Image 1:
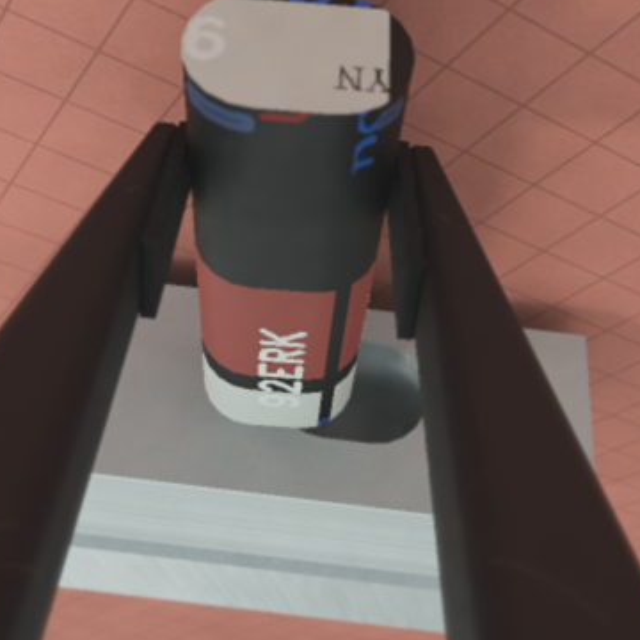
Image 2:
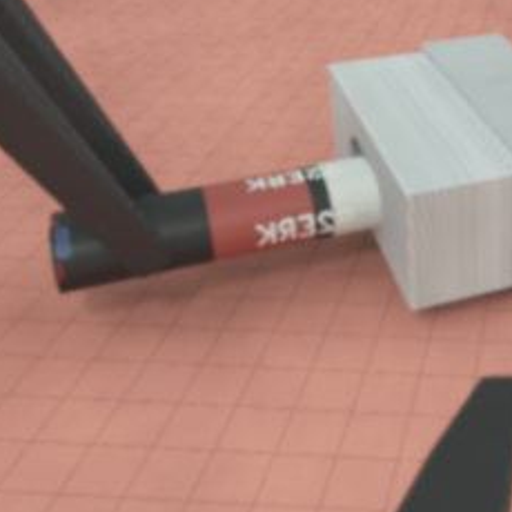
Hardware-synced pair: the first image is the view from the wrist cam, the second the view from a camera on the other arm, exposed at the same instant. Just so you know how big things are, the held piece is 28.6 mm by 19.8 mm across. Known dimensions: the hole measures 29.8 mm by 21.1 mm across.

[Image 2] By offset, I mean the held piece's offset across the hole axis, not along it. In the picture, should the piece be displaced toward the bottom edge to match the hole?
No
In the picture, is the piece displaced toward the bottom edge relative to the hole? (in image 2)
Yes
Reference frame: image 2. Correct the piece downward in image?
No
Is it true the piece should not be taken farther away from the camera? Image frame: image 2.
No
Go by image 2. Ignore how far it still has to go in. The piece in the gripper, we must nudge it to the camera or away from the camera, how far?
Away from the camera, 12 mm.
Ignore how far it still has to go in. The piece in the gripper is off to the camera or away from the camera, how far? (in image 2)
To the camera, 12 mm.
